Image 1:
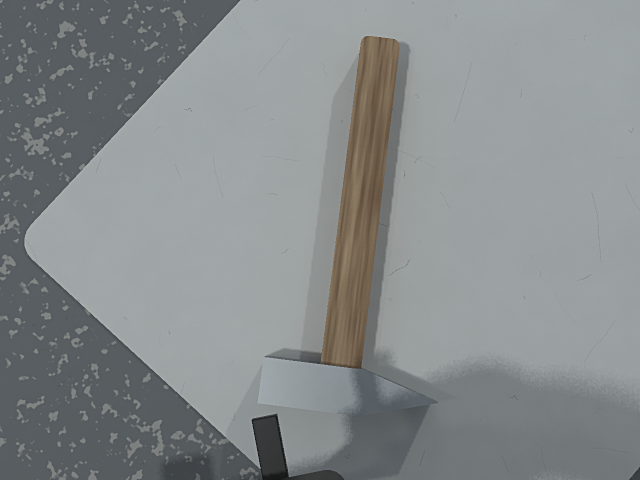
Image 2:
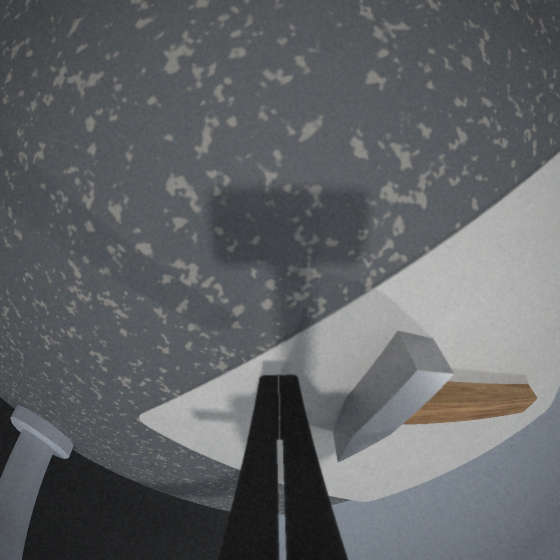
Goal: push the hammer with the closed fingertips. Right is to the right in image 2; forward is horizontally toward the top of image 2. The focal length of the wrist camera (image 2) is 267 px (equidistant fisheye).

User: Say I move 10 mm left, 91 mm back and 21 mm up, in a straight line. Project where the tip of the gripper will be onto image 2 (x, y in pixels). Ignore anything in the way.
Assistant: (264, 484)

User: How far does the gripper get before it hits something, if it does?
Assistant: All the way
